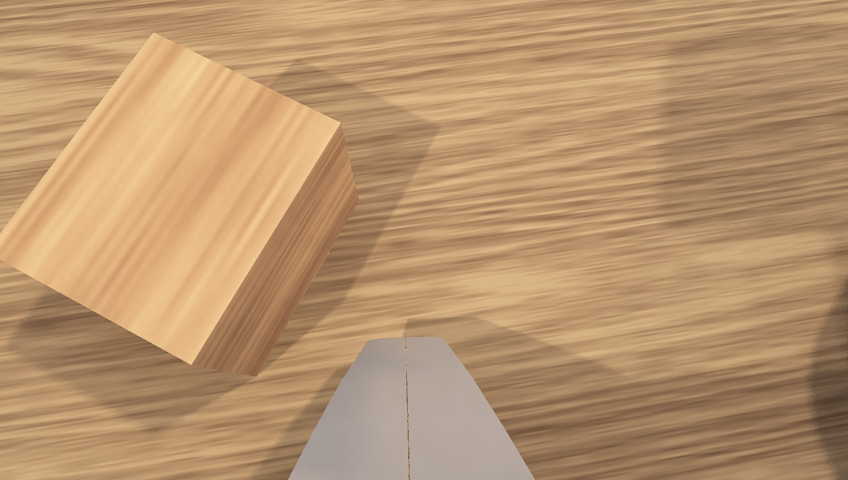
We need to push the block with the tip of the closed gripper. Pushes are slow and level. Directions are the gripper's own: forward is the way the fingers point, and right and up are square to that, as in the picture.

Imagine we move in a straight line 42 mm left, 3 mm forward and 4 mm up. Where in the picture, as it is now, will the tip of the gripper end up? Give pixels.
[201, 329]

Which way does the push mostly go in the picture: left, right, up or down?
left

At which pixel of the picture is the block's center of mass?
[209, 220]

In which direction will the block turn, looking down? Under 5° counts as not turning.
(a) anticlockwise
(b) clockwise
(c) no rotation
b
